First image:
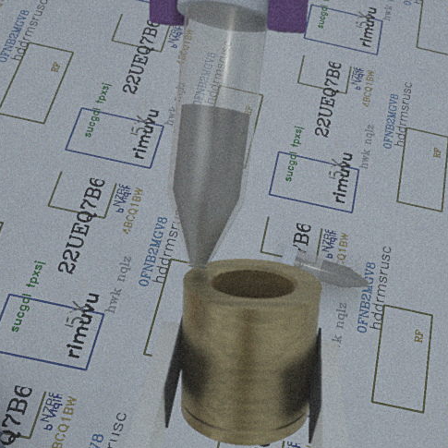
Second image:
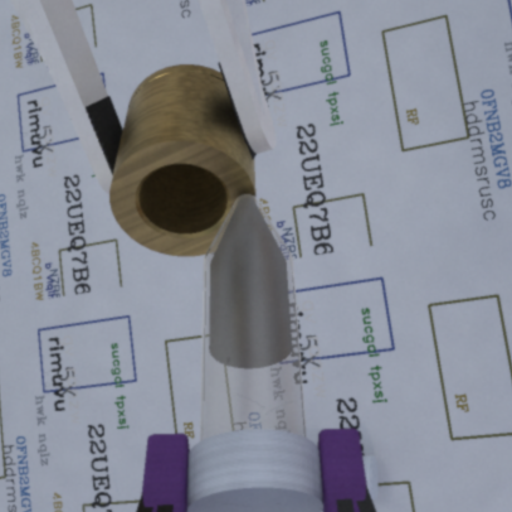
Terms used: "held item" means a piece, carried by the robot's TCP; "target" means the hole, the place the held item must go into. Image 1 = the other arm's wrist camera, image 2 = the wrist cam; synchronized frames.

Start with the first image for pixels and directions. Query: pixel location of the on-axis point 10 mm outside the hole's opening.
(255, 238)
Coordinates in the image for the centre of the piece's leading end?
(197, 266)
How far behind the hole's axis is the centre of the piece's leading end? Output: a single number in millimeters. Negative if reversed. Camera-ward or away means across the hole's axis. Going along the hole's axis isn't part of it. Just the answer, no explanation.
4.8
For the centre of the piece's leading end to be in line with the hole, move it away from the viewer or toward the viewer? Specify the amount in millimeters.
toward, 4.8 mm
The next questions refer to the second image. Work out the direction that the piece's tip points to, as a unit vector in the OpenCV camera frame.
[-0.03, -0.78, 0.63]
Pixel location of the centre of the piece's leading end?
(246, 201)
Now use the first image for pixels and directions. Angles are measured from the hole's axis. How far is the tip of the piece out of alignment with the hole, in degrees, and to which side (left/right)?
5 degrees, left
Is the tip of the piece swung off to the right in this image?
No.
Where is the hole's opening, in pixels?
(253, 281)
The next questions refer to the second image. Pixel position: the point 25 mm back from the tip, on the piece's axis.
(249, 301)
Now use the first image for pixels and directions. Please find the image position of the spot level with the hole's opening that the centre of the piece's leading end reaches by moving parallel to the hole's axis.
(197, 271)
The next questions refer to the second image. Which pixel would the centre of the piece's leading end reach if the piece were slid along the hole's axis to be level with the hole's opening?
(246, 197)
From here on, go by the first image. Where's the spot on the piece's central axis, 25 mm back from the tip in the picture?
(210, 157)
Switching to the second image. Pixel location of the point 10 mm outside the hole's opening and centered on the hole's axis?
(180, 233)
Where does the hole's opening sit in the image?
(183, 202)
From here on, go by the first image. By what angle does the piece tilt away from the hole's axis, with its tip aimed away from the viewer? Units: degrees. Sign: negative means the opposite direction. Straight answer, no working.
-11
